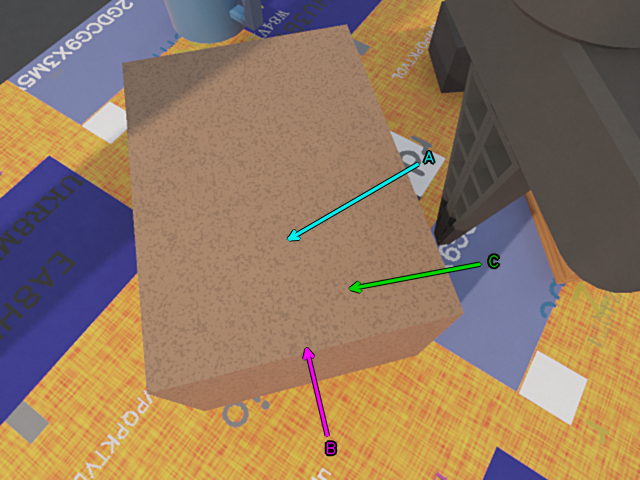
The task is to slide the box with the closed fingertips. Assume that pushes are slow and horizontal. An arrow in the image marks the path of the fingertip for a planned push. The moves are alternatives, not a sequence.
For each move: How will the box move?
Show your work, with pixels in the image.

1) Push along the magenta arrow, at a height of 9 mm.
Center of mass: (276, 215)
Path: (327, 435) to (306, 349)
The line of the push goes through the center of mass.
That leaves almost no lever to turn it.
Answer: It slides along with almost no turn.

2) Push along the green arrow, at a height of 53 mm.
Center of mass: (276, 215)
Path: (479, 264) to (351, 288)
Looking along the push, its line passes 55 mm left of the center of mass.
Pushing on the left turns it clockwise.
Answer: It slides, and turns clockwise by about 15° (seen from above).
